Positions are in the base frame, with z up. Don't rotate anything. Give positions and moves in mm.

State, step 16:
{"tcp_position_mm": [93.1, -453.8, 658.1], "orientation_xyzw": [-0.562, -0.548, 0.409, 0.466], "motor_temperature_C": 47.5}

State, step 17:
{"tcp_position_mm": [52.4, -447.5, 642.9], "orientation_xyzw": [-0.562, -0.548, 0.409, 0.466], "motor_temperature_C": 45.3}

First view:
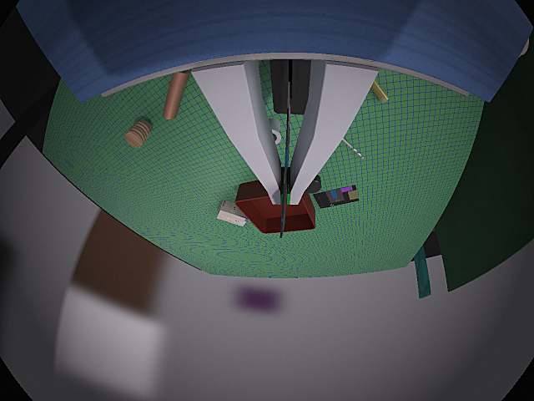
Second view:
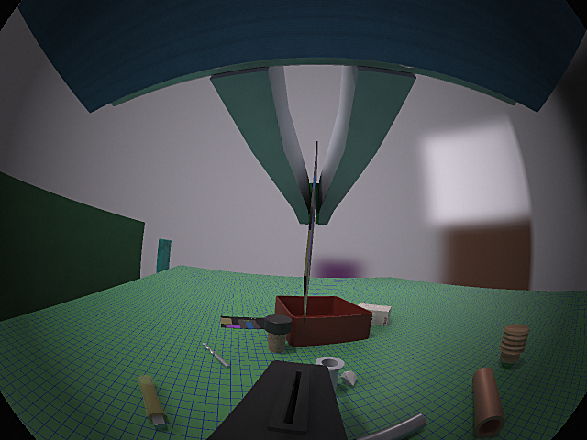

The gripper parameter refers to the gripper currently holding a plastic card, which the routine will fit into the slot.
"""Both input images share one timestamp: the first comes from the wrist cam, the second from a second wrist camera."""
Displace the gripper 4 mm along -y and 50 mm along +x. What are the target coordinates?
[102.4, -451.5, 642.9]

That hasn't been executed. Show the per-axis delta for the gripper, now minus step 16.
[-40.7, 6.3, -15.2]
